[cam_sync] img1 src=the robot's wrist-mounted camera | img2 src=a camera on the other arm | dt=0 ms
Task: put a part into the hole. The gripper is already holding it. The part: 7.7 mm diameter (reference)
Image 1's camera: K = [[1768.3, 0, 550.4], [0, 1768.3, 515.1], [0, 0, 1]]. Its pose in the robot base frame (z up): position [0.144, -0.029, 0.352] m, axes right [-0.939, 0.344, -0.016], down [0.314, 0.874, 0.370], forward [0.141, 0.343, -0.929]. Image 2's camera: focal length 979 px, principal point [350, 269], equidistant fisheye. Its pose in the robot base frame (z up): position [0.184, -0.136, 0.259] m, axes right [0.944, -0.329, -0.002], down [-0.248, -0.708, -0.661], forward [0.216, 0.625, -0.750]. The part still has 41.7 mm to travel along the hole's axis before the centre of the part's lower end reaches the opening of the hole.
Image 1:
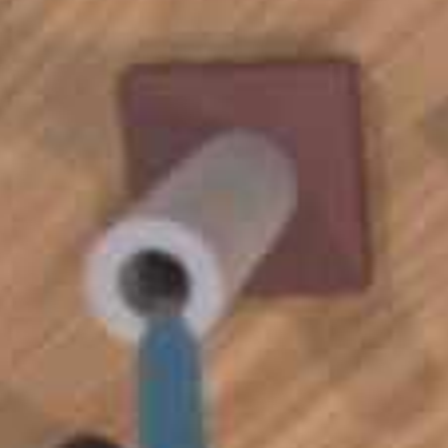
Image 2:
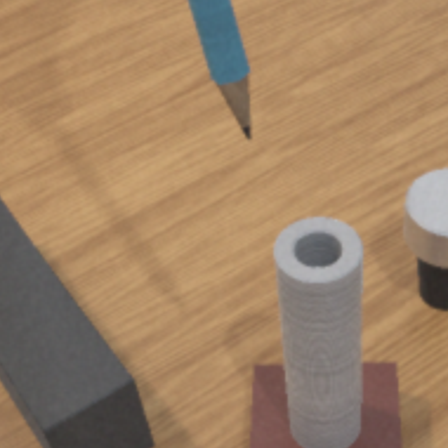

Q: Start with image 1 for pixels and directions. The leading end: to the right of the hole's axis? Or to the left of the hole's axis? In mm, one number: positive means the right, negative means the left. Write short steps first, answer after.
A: Leading end at [166, 293], hole at [153, 286]
Gap along the axis ≈ 41.7 mm
Pushed straight in, it lands at [227, 222]
Its miss has a component of 79.0 px to the right
Scale that way ≈ 6.62 px/mm
Offset = 79.0 / 6.62 = 11.9 mm
=> 11.9
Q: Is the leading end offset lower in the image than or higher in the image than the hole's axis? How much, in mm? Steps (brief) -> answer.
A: Leading end at [166, 293], hole at [153, 286]
Gap along the axis ≈ 41.7 mm
Pushed straight in, it lands at [227, 222]
Its miss has a component of 64.0 px toward the top of the picture
Scale that way ≈ 6.55 px/mm
Offset = 64.0 / 6.55 = 9.8 mm
=> Higher, 9.8 mm
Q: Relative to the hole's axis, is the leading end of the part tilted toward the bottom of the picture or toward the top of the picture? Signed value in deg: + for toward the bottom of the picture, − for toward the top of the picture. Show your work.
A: Leading end at [166, 293]
30 mm back along its center line: [169, 410]
If it were straight, that would be at [108, 361]
The difference has a component of 51.8 px toward the bottom of the picture
At about 8.52 px/mm, that's 51.8 / 8.52 = 6.1 mm
Its back end leans asin(6.1 / 30) = 12° that way, so its leading end points toward the top of the picture
=> -12
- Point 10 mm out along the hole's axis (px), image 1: [138, 303]
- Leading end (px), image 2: [249, 139]
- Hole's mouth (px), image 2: [318, 247]
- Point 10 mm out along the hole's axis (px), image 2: [317, 217]
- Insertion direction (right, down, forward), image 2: [0.00, 0.66, 0.75]
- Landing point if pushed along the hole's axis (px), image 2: [263, 279]
